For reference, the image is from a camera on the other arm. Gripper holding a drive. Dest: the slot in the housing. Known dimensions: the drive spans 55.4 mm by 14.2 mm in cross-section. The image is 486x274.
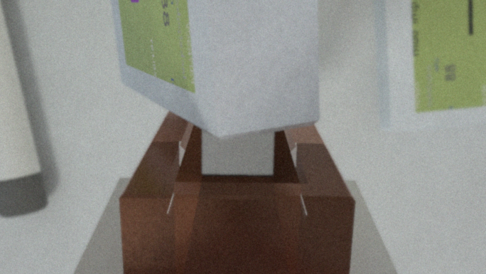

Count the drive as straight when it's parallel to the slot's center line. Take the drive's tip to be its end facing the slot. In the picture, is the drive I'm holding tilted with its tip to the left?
No
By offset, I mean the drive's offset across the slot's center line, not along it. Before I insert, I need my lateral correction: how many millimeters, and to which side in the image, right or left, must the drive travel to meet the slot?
7 mm, right
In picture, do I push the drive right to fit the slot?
Yes
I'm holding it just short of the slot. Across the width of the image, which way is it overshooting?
To the left.
